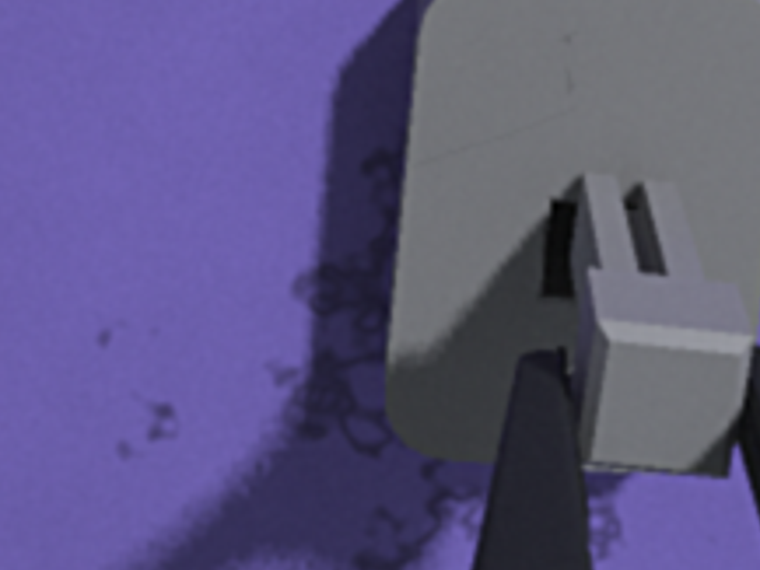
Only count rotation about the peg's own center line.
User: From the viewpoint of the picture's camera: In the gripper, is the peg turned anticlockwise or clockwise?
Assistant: Clockwise
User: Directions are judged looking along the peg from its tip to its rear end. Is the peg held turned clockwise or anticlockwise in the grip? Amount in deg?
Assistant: Anticlockwise, 8.3 deg
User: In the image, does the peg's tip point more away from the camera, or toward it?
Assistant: Away
